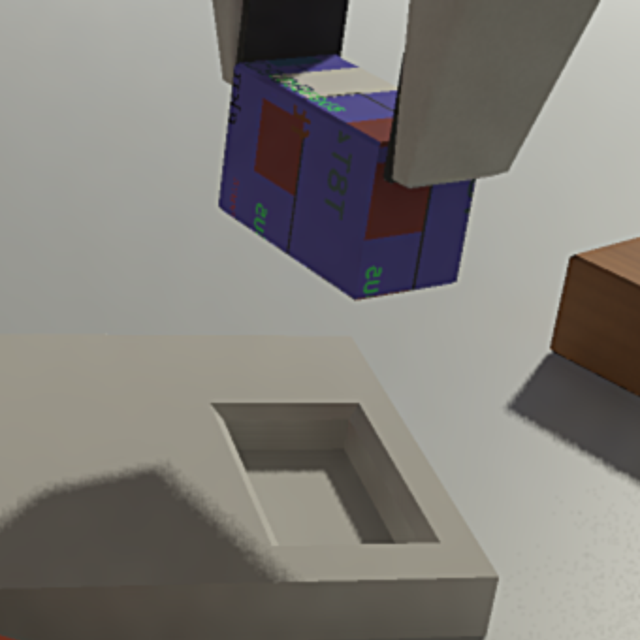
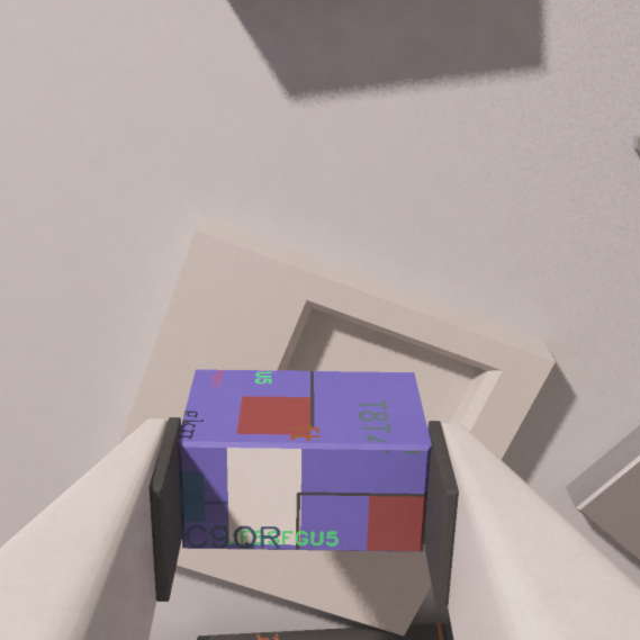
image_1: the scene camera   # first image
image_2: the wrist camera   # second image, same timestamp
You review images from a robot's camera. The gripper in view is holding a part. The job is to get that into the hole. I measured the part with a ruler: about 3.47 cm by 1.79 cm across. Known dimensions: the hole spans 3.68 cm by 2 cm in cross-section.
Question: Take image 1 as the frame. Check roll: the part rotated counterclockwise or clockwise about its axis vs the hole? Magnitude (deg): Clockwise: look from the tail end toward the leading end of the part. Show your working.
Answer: Across its leading end, its midline runs from (285, 253) to (379, 239)
Matched to the hole, that would run from (277, 245) to (388, 247)
So it's rolled about 20° counterclockwise
=> counterclockwise, 20°
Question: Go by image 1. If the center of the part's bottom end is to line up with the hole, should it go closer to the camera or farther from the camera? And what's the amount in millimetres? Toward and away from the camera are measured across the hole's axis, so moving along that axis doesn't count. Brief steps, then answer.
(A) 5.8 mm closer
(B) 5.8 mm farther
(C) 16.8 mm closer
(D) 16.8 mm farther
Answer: Image 1: leading end at (333, 246), hole at (318, 469)
Image 2: leading end at (304, 418), hole at (381, 387)
Let g be the gap along the axis, d the offset away from image 1's camera, and s the offset to the right in image 1
s ≈ -2.8 mm
In image 1 it looks 32.2 mm out along the axis: 0.88 g + 0.48 d = 32.2
In image 2 it looks 3.2 mm out along the axis: 0.47 g - 0.67 d - 0.57 s = 3.2
Solving: g = 27.4 mm, d = 16.8 mm
=> C
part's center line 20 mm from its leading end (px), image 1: (353, 114)
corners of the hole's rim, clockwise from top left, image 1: (224, 409), (350, 408), (423, 535), (282, 538)
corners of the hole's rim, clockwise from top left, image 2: (312, 311), (489, 375), (446, 457), (274, 399)
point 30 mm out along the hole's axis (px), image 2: (395, 473)
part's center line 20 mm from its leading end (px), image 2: (303, 489)
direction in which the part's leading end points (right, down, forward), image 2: [0.01, -0.39, 0.92]
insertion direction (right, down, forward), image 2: [0.01, -0.39, 0.92]
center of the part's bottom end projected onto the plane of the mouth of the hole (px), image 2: (305, 346)
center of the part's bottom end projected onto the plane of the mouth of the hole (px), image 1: (308, 412)
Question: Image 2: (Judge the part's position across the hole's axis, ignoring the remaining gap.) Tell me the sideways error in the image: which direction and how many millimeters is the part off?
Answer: Left, 14.1 mm
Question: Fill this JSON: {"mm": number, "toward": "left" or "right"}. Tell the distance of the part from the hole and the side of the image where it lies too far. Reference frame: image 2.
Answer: {"mm": 14.1, "toward": "left"}
